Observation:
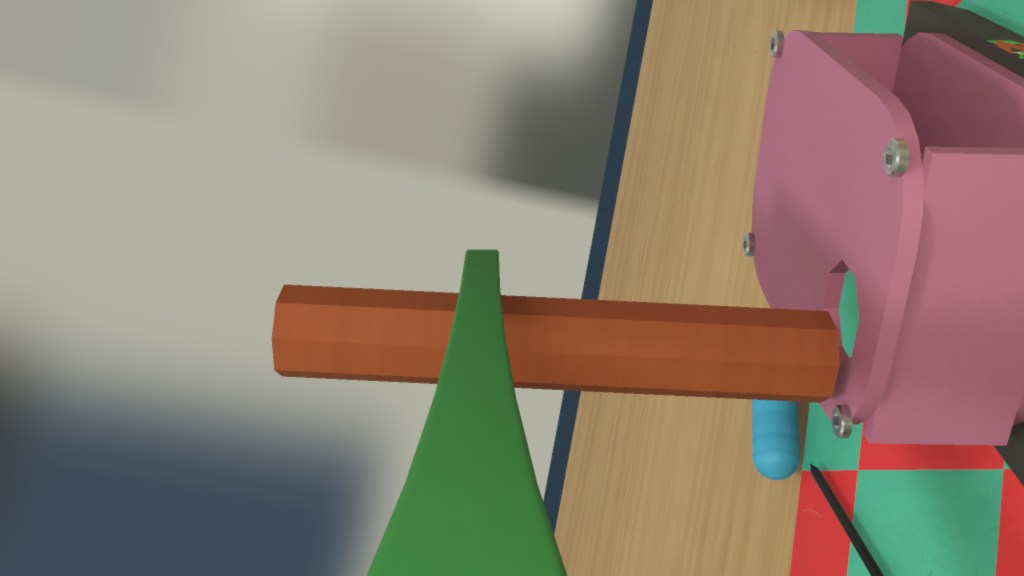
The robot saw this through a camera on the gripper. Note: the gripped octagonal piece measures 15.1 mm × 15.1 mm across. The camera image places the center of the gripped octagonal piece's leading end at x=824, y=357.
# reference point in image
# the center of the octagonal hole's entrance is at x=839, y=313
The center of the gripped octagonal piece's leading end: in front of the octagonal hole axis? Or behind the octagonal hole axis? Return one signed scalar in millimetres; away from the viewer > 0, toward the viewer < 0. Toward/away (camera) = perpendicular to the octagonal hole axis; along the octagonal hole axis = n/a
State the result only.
0
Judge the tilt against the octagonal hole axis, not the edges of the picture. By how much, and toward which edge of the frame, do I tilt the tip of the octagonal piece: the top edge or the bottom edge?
2° toward the top edge
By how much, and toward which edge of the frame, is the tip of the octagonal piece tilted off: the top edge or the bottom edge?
2° toward the bottom edge
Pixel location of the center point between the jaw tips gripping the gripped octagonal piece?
x=483, y=316
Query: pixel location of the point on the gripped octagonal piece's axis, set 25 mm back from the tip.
x=681, y=350
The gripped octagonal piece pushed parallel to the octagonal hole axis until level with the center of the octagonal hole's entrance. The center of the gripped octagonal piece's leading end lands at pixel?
x=838, y=357
